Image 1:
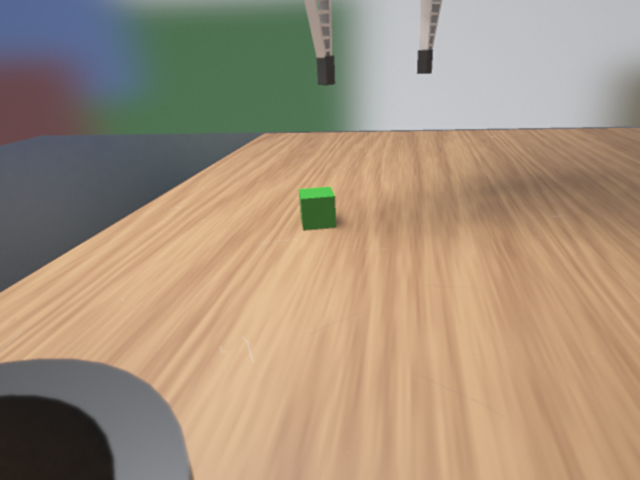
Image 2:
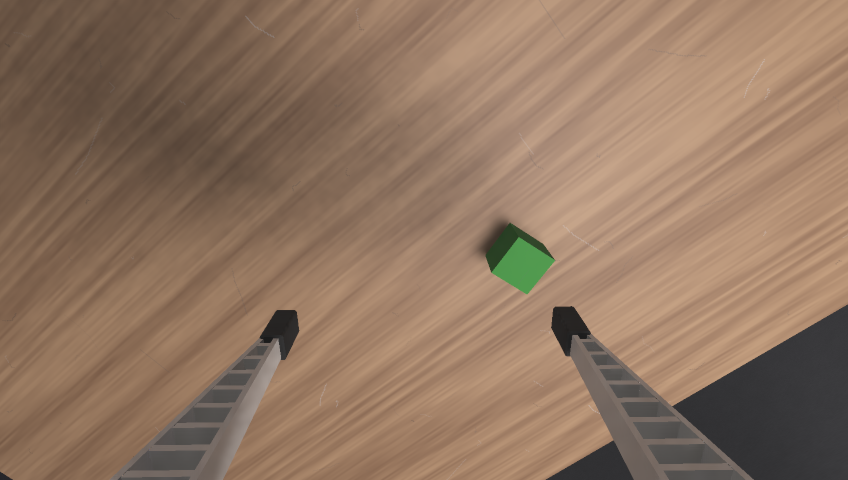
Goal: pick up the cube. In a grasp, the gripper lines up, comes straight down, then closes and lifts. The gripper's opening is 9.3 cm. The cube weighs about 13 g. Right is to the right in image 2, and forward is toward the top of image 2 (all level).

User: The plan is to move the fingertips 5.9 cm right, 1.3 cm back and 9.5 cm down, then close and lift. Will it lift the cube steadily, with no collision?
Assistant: Yes.
